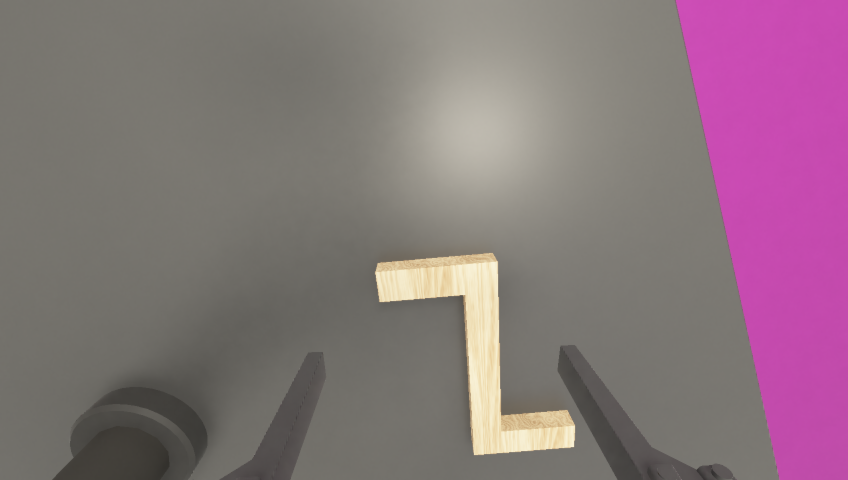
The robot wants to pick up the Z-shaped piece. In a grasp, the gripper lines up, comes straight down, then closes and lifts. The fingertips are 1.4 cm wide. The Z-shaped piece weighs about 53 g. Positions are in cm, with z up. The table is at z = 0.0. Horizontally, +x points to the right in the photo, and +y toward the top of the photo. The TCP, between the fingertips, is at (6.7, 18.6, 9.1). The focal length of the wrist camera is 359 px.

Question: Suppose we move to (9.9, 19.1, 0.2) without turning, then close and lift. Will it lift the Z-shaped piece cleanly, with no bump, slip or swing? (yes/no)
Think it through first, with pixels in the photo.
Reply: Open fingertips: (405, 270) and (558, 267)
Their height above the table: 0.2 cm
Way in: a finger hits the Z-shaped piece at (395, 288).
Answer: no
